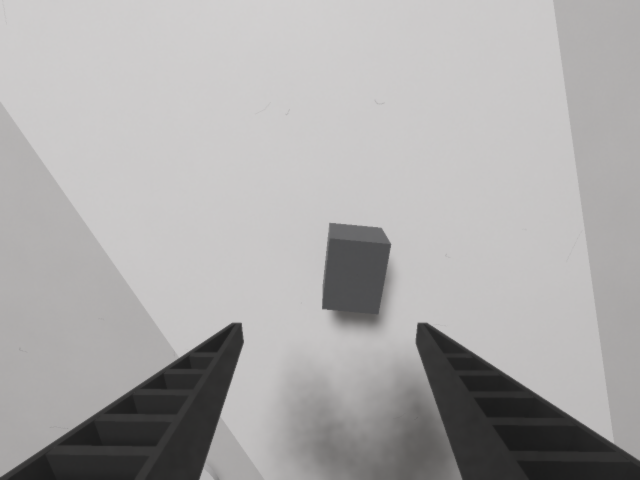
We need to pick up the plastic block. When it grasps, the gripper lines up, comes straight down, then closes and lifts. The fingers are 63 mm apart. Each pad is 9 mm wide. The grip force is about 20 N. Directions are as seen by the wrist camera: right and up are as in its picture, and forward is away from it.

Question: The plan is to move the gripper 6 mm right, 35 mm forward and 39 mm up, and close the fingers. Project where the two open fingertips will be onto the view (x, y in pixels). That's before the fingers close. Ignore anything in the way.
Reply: [274, 228] and [405, 227]

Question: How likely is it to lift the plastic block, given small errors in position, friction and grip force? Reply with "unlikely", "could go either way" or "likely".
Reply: unlikely

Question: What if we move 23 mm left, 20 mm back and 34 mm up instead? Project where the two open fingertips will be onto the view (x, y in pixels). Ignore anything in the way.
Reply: [148, 240] and [361, 239]

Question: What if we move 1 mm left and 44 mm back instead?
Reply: [183, 395] and [476, 397]

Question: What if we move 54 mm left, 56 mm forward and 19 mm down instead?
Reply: [172, 334] and [285, 334]

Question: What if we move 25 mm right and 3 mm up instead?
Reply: [310, 325] and [485, 325]
